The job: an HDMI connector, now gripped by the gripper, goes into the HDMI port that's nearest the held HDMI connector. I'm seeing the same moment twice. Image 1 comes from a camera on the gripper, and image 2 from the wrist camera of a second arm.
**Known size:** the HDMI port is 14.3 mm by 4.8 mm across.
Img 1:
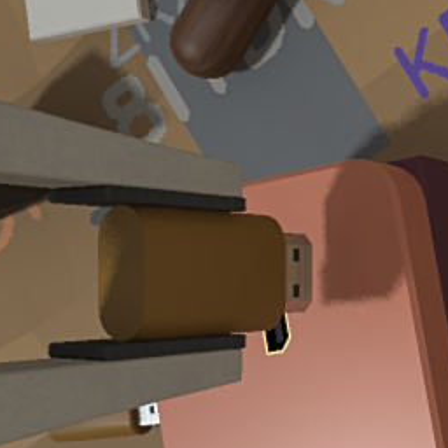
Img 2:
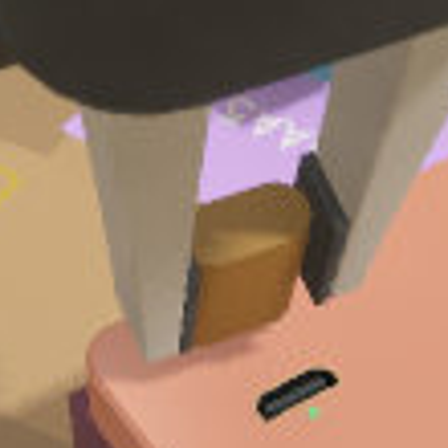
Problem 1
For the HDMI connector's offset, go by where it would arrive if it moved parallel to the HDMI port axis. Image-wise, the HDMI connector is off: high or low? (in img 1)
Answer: High
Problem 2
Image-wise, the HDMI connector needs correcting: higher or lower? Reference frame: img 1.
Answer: Lower
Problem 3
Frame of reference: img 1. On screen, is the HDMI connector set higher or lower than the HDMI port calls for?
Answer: higher
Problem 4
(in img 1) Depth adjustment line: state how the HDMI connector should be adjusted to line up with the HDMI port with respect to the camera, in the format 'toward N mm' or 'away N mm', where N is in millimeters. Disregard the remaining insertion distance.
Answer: away 11.0 mm
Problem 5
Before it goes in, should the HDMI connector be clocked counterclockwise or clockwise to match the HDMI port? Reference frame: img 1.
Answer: counterclockwise
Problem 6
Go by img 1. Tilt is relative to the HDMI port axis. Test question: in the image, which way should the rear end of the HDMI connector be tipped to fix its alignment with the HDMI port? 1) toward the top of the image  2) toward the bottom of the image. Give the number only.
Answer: 2
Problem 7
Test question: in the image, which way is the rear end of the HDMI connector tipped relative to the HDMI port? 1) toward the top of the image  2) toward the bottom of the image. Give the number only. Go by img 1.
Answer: 1
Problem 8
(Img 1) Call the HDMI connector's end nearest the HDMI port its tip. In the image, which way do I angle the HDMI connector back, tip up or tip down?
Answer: Tip up
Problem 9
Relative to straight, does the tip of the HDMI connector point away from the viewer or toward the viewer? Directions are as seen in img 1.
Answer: toward
